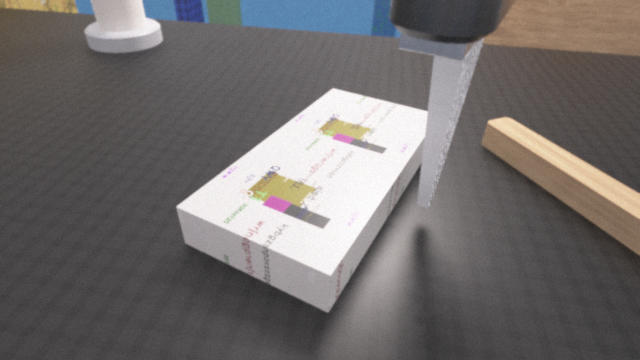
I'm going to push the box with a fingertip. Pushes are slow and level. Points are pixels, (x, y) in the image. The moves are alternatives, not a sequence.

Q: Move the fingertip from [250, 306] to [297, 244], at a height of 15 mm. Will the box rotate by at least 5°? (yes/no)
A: no

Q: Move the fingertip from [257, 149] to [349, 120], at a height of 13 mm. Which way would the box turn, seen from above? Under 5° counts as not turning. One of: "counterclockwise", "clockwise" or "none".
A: clockwise

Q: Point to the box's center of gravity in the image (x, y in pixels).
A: [331, 169]

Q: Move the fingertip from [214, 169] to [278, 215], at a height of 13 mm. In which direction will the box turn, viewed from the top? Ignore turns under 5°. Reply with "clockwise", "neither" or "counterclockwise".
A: counterclockwise

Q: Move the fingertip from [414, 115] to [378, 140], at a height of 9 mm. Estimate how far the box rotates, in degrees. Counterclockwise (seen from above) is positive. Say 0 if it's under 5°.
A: 0

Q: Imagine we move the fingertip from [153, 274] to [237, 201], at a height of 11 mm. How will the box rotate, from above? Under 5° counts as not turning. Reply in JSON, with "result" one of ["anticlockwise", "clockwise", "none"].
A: {"result": "clockwise"}

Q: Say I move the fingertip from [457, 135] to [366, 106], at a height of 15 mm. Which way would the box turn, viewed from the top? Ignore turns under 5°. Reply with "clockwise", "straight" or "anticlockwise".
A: anticlockwise
